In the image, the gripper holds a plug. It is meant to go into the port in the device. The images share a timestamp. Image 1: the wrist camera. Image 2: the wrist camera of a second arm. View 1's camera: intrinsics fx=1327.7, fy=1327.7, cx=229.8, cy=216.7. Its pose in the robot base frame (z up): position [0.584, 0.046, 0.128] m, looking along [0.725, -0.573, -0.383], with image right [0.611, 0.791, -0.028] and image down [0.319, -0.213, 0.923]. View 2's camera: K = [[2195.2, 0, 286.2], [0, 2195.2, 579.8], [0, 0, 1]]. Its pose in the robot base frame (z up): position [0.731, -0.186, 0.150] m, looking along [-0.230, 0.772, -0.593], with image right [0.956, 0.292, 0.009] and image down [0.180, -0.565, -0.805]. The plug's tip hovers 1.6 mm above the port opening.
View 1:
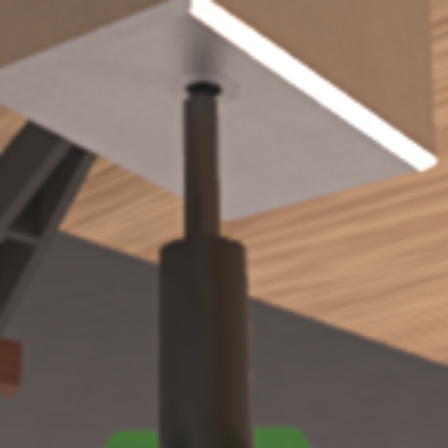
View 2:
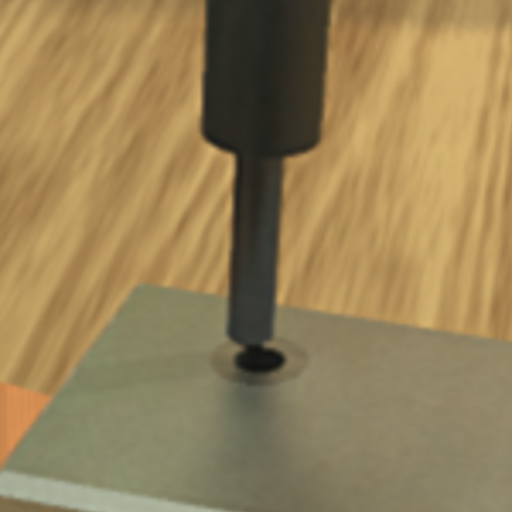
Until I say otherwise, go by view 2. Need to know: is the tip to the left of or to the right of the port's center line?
left
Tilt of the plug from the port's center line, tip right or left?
left
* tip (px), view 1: (200, 98)
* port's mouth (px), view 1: (203, 89)
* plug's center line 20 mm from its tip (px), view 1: (203, 269)
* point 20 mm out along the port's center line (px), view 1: (197, 257)
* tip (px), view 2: (249, 339)
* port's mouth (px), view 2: (259, 360)
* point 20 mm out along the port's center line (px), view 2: (259, 133)
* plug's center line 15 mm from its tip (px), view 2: (259, 169)
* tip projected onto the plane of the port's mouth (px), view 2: (249, 356)
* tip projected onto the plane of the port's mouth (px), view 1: (200, 85)
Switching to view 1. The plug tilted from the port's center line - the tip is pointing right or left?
left
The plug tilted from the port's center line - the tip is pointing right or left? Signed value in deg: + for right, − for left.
-3
